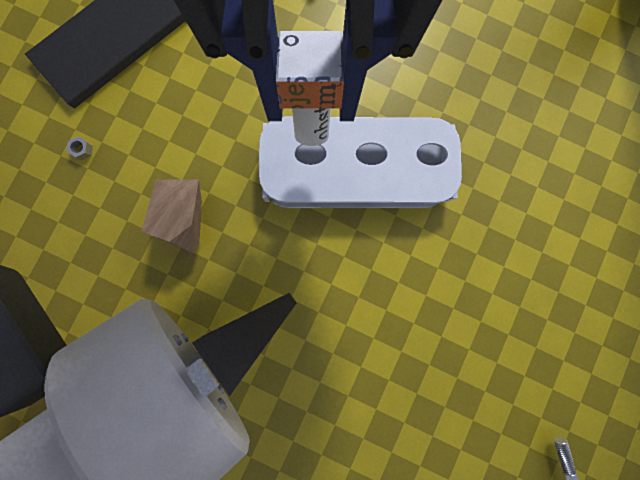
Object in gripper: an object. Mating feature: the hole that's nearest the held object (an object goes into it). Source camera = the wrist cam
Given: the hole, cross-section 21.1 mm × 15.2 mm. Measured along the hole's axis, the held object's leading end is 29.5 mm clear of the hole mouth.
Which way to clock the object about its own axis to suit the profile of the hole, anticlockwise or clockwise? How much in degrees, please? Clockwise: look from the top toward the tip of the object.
0°
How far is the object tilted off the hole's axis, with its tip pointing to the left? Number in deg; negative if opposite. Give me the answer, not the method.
-1
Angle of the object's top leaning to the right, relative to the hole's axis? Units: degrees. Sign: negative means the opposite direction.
-1
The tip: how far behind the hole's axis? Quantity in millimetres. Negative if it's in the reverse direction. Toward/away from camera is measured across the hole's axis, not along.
-0.6
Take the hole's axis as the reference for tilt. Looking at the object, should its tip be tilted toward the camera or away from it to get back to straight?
away
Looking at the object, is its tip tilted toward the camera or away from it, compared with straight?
toward
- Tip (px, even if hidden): (311, 137)
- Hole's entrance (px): (310, 153)
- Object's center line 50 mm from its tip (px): (310, 61)
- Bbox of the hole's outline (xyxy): [294, 142, 326, 164]
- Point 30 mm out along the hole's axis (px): (310, 135)
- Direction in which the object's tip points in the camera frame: [0.00, 0.34, 0.94]
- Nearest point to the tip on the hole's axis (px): (310, 135)
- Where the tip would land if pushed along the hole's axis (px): (311, 154)
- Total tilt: 15°
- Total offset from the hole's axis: 0.8 mm
